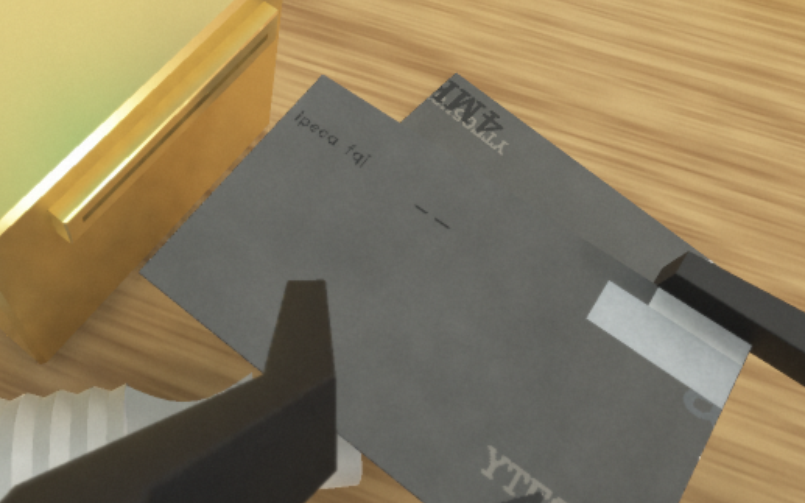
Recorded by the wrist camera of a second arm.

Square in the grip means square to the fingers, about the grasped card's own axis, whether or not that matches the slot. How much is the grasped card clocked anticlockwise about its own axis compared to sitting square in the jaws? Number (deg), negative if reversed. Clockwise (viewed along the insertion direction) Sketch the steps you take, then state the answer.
Across its tip, its midline runs from [143, 266] to [318, 79]
Square in the fingers, that would run from [146, 272] to [319, 70]
So it's rolled about 7° clockwise
So: -7
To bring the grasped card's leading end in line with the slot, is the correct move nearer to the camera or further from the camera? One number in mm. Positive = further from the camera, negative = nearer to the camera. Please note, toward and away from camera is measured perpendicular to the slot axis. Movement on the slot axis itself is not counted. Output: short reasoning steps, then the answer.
Tip at [237, 166], slot at [182, 121]
Gap along the axis ≈ 15.5 mm
Pushed straight in, it lands at [173, 121]
Its miss has a component of 6.8 px nearer to the camera
Scale that way ≈ 1.97 px/mm
Offset = 6.8 / 1.97 = 3.5 mm
So: 3.5
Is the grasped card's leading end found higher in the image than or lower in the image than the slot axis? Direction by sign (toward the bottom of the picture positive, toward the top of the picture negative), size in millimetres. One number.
0.9
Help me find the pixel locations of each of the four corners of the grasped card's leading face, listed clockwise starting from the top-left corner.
[318, 78], [317, 80], [144, 267], [143, 265]
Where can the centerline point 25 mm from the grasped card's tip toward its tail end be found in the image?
[349, 245]
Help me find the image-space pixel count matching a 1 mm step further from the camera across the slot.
1.9
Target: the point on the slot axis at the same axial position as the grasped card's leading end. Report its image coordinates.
[244, 165]
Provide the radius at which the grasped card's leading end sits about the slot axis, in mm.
3.6
